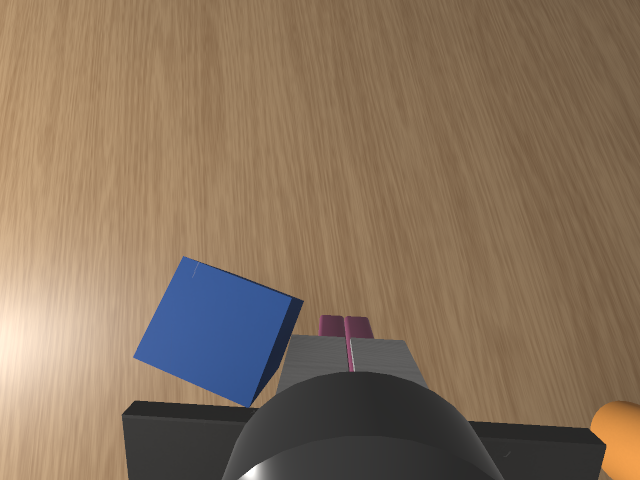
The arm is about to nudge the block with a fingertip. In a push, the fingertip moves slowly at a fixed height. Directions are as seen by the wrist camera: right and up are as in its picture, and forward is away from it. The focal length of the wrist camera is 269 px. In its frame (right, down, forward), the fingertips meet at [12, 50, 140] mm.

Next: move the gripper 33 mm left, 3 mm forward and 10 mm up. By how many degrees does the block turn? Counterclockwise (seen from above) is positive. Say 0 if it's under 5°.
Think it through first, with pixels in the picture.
The push goes from [342, 335] to [280, 313].
In the picture, it goes mostly left.
The center of mass is at [239, 322]. Projected to the push's height, it's at [251, 319].
The push's line passes above the center of mass.
Pushing left, above the center of mass, turns it counterclockwise.
Answer: 17

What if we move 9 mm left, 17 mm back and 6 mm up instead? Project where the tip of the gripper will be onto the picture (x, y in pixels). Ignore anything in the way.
[326, 335]
